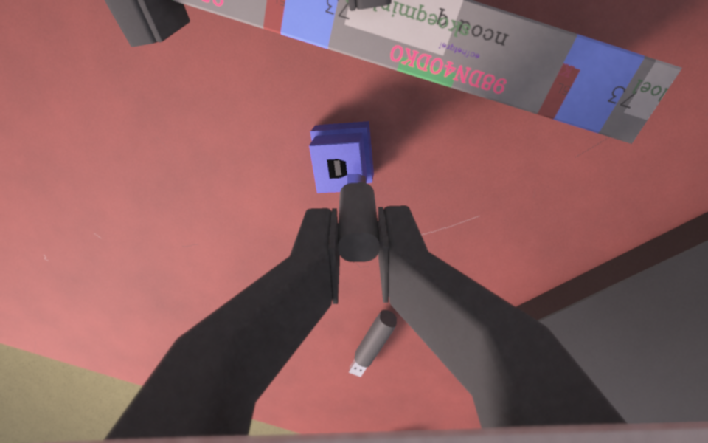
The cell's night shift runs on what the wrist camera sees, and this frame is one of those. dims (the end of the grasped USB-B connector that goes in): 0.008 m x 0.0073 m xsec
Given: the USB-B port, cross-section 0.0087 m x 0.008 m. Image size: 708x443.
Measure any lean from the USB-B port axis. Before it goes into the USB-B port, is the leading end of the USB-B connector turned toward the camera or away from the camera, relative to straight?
away
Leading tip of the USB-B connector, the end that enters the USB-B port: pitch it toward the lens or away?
Toward the lens
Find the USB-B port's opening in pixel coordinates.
[337, 168]
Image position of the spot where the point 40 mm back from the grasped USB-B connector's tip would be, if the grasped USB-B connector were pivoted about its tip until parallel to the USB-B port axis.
[342, 232]
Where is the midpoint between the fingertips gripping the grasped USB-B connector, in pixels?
[358, 233]
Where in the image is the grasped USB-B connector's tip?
[356, 182]
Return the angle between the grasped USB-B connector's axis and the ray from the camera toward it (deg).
24°
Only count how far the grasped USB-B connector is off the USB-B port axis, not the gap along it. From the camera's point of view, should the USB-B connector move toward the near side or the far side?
Toward the near side.
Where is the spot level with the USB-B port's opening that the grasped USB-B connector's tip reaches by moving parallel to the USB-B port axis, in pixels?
[357, 178]
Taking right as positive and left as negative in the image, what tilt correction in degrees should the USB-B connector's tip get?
7°
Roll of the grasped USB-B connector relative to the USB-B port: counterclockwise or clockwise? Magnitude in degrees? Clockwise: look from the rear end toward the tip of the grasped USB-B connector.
Clockwise, 4°
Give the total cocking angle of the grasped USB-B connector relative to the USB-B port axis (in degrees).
7°
